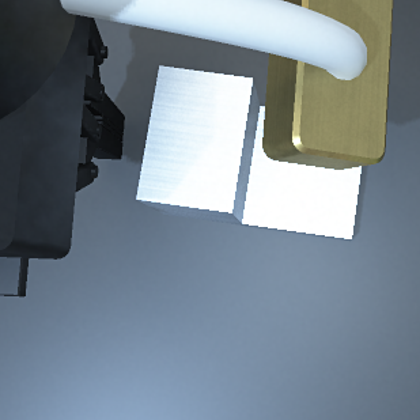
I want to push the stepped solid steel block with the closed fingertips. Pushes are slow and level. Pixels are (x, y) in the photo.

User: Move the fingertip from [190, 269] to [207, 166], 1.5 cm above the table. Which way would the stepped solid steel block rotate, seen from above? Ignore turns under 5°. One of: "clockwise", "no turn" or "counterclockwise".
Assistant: clockwise
